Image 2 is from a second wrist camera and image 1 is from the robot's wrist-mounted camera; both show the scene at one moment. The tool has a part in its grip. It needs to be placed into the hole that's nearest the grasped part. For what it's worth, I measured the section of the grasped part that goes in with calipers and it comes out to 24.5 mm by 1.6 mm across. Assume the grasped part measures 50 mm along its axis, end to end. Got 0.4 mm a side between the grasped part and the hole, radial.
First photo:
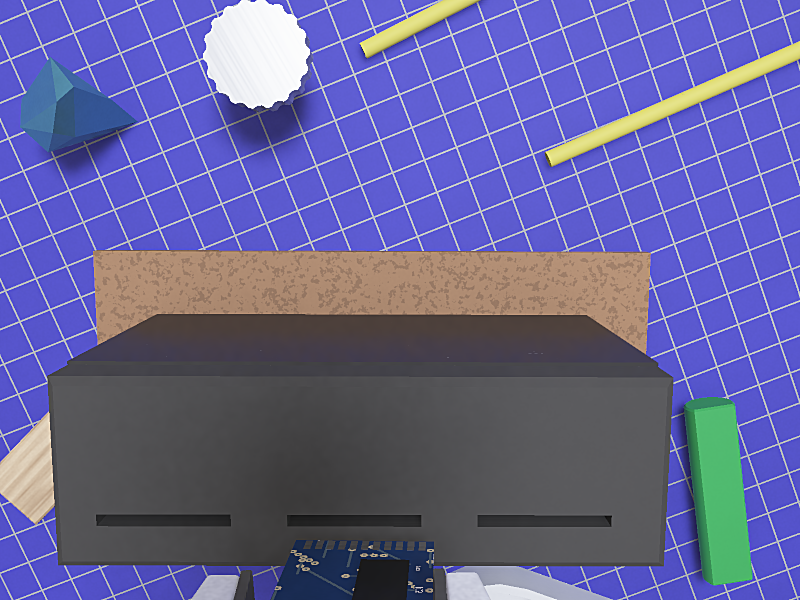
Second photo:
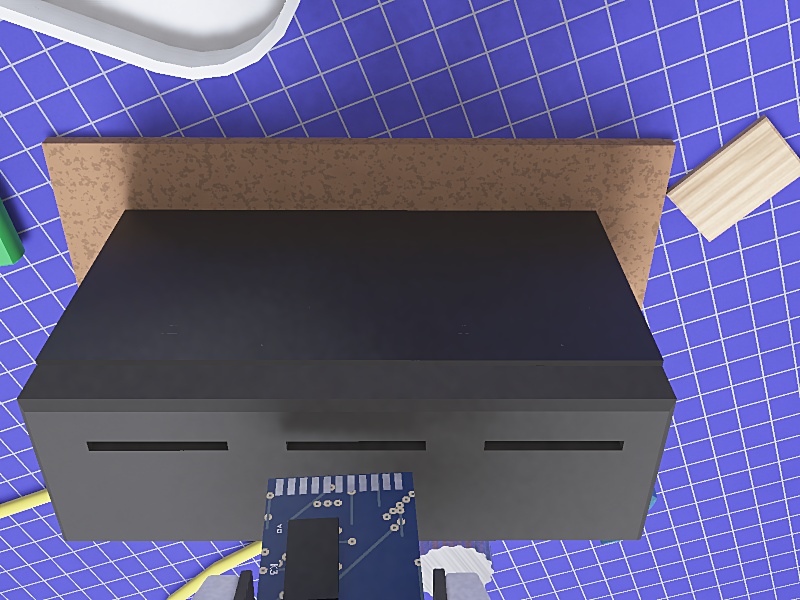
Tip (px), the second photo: (340, 477)
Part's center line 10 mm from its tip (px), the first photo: (359, 569)
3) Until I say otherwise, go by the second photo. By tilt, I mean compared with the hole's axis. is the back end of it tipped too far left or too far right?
right
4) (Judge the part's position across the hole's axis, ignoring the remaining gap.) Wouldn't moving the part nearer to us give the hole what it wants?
No
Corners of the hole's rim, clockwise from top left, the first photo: (287, 514), (421, 515), (421, 526), (287, 526)
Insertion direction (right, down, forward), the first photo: [0.00, -0.14, 0.99]
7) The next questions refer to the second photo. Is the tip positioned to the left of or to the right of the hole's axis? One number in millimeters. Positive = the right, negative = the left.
-2.4
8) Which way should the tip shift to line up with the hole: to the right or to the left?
Right
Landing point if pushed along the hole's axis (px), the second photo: (343, 442)
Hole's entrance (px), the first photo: (354, 520)
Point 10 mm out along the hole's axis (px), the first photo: (351, 544)
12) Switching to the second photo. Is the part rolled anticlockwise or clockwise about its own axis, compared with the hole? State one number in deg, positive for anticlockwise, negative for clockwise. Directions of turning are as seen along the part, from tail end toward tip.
1
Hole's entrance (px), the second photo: (356, 445)
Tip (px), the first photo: (364, 544)
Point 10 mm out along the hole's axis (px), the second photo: (354, 487)
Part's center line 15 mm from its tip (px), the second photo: (340, 550)
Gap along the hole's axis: 8.5 mm
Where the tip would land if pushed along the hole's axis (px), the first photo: (366, 524)
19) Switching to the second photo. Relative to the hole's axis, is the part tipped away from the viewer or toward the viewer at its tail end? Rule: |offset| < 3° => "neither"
neither
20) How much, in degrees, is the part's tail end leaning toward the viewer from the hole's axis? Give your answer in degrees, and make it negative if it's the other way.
-1
